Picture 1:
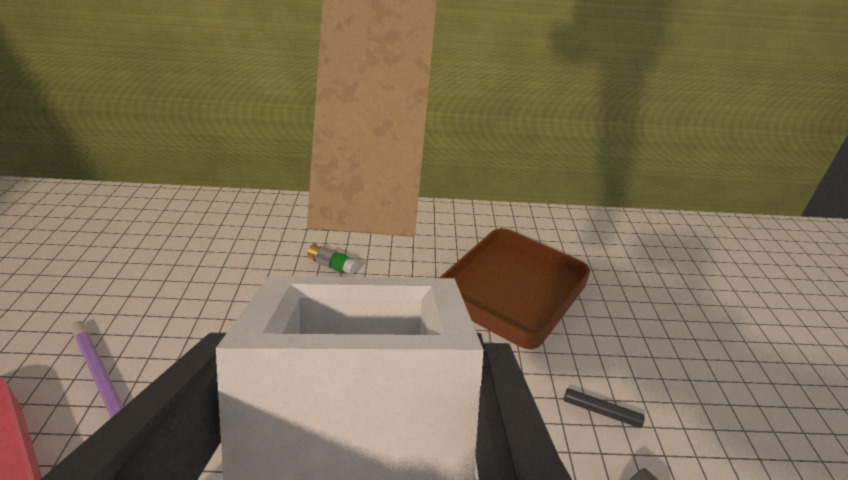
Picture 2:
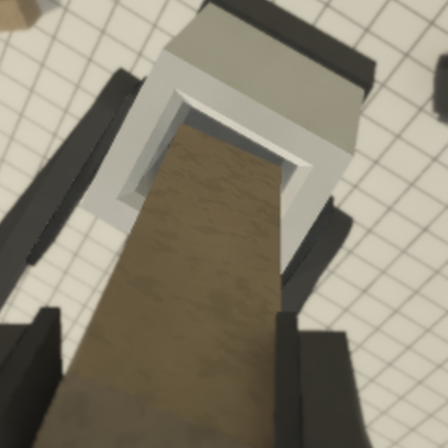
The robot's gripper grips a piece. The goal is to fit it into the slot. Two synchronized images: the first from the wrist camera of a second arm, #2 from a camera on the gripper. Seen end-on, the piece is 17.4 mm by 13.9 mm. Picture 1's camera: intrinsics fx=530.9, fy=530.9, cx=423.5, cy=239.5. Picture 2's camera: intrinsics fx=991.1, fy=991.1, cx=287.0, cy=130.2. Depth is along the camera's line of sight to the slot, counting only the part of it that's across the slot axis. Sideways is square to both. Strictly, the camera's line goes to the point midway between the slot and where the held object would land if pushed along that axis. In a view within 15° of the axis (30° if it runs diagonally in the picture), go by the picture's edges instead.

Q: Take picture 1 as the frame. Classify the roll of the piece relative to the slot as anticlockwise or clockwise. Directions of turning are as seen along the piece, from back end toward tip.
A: anticlockwise
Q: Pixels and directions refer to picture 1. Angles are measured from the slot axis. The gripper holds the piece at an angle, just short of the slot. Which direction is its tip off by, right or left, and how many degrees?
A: Left, 4.0 degrees
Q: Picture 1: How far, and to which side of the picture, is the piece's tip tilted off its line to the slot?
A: 4.0° to the left
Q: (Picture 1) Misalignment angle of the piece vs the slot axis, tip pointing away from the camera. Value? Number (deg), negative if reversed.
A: -7.2
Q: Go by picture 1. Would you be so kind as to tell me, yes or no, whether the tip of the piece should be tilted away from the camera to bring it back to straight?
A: Yes
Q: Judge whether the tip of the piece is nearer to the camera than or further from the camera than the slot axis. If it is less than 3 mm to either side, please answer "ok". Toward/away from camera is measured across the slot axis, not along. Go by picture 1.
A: further
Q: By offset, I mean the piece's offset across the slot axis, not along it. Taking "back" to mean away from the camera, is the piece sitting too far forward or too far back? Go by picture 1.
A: too far back
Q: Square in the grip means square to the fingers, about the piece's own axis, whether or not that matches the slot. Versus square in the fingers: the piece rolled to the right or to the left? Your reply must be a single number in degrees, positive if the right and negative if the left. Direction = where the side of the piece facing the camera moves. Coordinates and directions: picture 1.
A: -23.2
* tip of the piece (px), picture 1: (360,229)
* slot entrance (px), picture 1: (358,306)
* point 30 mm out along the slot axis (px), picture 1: (360,125)
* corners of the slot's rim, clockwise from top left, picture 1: (299,287), (421,289), (429,329), (278,328)
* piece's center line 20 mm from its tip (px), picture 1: (369,112)
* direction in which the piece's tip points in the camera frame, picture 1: [-0.09, 0.99, 0.10]
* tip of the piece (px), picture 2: (213,183)
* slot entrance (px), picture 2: (213,182)
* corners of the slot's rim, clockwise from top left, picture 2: (180,104), (297,169), (244,258), (131,195)
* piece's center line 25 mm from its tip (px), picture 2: (201,234)
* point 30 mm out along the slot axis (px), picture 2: (175,256)
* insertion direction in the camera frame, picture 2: [0.11, -0.30, 0.95]
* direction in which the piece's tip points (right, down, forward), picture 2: [0.00, -0.23, 0.97]
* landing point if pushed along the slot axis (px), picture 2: (226,157)
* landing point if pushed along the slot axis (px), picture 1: (359,296)
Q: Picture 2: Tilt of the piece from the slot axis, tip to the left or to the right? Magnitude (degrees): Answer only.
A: 3.9° left
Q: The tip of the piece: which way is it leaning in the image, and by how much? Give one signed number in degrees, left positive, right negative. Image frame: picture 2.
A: 3.9°
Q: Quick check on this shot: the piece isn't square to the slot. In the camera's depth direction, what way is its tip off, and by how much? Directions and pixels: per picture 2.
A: Away from the camera, 7.2°
